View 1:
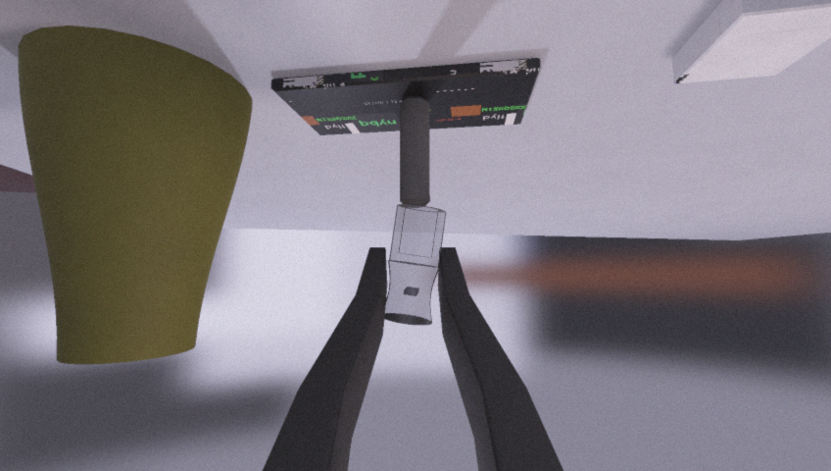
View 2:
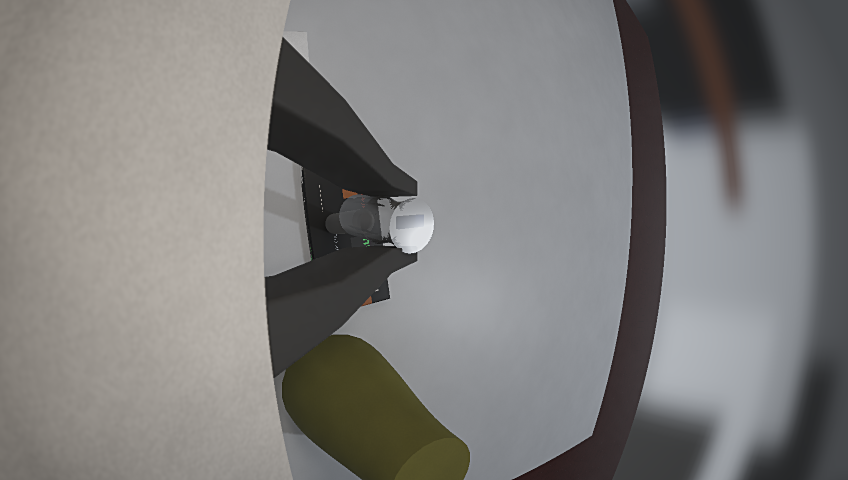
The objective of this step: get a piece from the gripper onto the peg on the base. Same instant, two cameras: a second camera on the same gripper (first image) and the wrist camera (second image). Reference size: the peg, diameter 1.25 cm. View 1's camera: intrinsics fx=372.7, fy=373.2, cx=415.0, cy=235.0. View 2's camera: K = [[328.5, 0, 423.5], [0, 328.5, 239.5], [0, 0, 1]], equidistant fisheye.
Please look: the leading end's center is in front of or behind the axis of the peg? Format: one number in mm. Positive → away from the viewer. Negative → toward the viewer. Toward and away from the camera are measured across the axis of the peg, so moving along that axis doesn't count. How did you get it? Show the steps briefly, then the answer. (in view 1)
View 1: leading end at (421, 208), peg at (414, 206)
View 2: leading end at (357, 215), peg at (365, 220)
Let g be the gap along the axis, d the offset away from view 1's camera, and s the offset to the right in view 1
s ≈ 2.7 mm
In view 1 it looks 0.9 mm out along the axis: 0.98 g + 0.19 d = 0.9
In view 2 it looks -3.4 mm out along the axis: 0.43 g + 0.9 d + 0.08 s = -3.4
Solving: g = 1.9 mm, d = -4.9 mm
=> -4.9
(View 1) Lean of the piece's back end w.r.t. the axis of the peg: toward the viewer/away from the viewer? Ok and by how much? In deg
Away, 4 deg
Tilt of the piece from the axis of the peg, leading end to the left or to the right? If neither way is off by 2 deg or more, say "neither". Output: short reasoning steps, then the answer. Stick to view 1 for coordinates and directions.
Leading end at (421, 208)
30 mm back along its center line: (411, 283)
If it were straight, that would be at (422, 284)
The difference has a component of 10.8 px to the left
At about 2.54 px/mm, that's 10.8 / 2.54 = 4.3 mm
Its back end leans asin(4.3 / 30) = 8° that way, so its leading end points to the right
=> Right
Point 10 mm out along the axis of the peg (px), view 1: (415, 230)
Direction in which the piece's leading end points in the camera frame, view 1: [0.14, -0.99, 0.04]
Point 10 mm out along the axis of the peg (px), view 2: (374, 220)
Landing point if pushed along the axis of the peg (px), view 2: (355, 215)
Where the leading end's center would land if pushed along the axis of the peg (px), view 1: (421, 203)
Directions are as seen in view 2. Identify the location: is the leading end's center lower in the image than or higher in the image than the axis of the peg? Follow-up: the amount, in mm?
Higher, 3.2 mm
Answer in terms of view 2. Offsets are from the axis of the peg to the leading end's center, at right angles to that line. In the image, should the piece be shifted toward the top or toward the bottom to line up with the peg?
Toward the bottom
